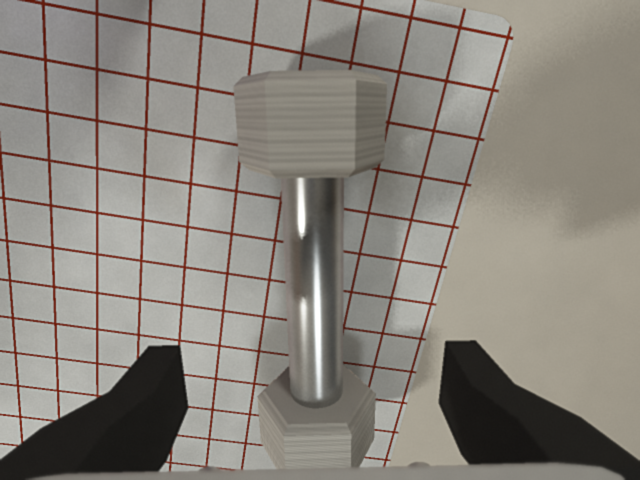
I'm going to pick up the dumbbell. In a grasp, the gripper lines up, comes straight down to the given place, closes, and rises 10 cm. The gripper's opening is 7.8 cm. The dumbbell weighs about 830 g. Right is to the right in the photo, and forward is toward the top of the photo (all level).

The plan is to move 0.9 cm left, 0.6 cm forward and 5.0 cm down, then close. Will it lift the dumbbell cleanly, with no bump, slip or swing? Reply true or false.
true

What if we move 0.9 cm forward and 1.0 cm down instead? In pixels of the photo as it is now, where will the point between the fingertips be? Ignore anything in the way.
(313, 331)

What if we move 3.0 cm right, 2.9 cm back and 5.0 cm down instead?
(380, 359)

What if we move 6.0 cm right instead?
(508, 372)

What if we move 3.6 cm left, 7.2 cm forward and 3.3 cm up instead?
(99, 139)
